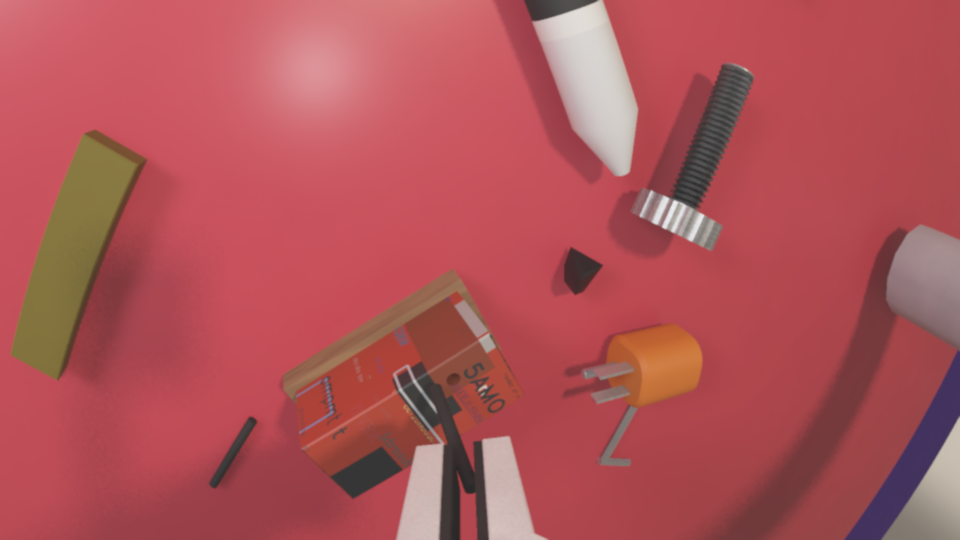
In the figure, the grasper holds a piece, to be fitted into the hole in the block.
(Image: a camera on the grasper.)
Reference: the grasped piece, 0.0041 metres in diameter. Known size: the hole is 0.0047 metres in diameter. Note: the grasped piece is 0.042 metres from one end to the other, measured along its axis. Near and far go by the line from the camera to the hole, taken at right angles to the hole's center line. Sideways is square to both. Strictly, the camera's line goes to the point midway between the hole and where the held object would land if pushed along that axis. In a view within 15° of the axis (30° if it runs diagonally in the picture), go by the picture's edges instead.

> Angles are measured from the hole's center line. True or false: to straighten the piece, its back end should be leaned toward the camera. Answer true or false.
true
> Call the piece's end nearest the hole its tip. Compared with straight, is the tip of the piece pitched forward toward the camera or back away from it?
The tip is pitched forward toward the camera.
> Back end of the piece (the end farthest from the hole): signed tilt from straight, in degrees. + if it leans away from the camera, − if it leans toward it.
4°
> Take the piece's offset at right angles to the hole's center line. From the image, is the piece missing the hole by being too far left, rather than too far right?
Yes
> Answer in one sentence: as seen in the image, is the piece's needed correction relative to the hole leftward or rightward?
Its needed correction is rightward.
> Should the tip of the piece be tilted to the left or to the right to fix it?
The tip should be tilted to the left.
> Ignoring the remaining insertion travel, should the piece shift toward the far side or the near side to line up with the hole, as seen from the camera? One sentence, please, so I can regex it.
It should shift toward the far side.
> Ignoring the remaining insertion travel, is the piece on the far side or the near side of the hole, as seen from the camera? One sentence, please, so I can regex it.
It is on the near side.
